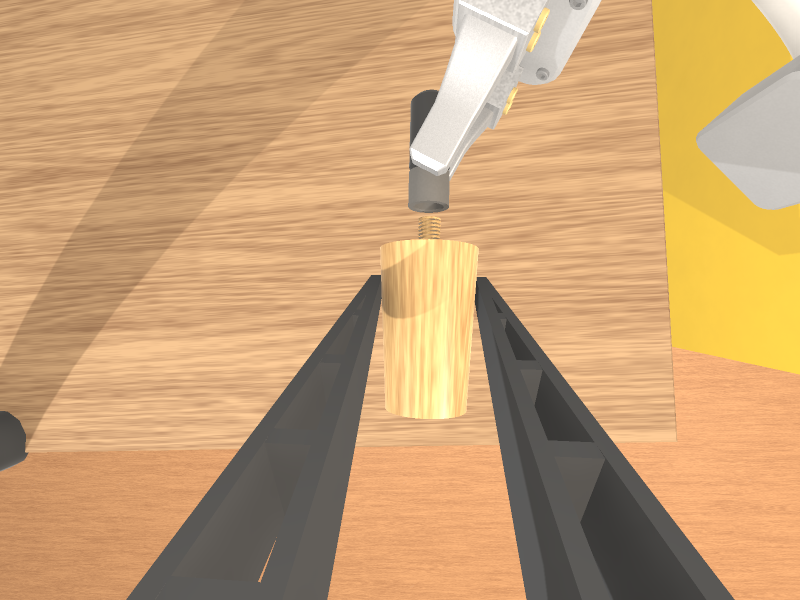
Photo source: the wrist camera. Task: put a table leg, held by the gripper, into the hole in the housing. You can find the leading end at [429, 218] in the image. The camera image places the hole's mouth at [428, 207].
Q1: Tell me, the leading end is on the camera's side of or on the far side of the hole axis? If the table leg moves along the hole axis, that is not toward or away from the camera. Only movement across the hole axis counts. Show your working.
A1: Leading end at [429, 218], hole at [428, 207]
Gap along the axis ≈ 3.2 mm
Pushed straight in, it lands at [429, 209]
Its miss has a component of 2.5 px away from the camera
Scale that way ≈ 0.87 px/mm
Offset = 2.5 / 0.87 = 2.9 mm
So: far side

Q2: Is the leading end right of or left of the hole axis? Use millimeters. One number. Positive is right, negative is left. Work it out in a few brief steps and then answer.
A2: Leading end at [429, 218], hole at [428, 207]
Gap along the axis ≈ 3.2 mm
Pushed straight in, it lands at [429, 209]
Its miss has a component of 1.3 px right
Scale that way ≈ 2.94 px/mm
Offset = 1.3 / 2.94 = 0.4 mm
So: 0.4
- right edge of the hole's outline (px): [442, 207]
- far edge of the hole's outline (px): [428, 211]
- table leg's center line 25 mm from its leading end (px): [427, 291]
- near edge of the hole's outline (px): [428, 202]
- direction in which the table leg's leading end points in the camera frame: [0.03, -1.00, 0.05]
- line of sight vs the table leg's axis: 75°
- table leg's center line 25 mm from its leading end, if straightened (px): [427, 291]
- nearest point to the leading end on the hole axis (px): [428, 216]
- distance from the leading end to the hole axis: 2.9 mm
